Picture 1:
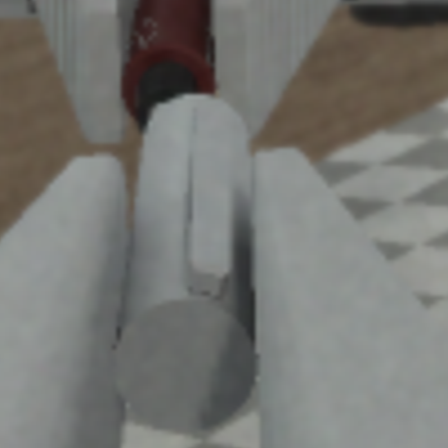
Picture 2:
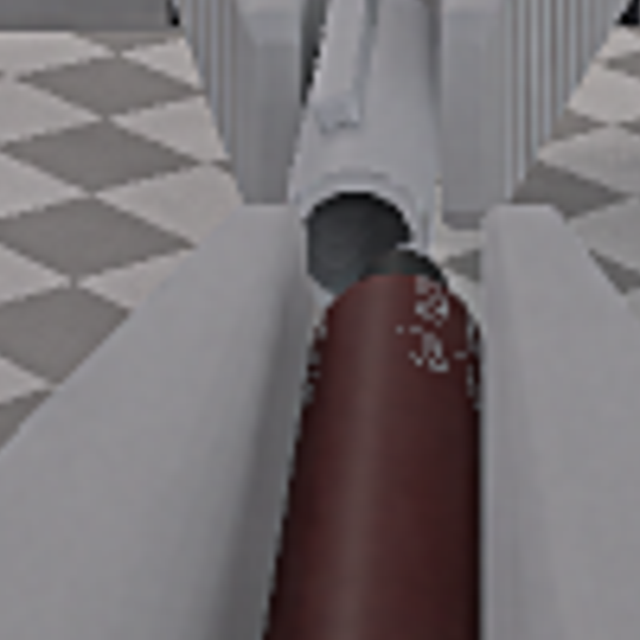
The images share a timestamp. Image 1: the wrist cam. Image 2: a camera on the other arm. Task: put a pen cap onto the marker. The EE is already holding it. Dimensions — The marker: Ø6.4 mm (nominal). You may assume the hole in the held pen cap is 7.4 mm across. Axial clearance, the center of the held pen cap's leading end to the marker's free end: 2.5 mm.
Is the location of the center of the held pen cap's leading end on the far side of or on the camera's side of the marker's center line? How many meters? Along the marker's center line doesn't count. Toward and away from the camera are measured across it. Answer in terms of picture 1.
0.0005 m to the camera's side

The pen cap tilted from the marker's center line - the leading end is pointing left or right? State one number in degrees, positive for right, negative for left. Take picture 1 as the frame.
0

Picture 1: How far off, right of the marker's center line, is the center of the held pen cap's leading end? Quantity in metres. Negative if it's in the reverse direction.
0.0032

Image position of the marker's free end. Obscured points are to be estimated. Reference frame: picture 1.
(162, 137)

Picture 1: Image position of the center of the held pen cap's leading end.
(196, 143)

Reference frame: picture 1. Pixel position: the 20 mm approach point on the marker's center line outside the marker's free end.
(154, 208)

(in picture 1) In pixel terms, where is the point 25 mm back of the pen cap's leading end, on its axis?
(191, 236)

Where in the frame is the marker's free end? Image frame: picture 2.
(405, 259)

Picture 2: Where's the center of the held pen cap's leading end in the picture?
(355, 245)

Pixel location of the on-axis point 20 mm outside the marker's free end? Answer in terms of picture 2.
(413, 165)

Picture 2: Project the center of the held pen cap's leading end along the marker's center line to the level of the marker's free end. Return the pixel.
(354, 257)

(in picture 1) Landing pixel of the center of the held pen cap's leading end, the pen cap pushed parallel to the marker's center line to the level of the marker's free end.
(196, 135)
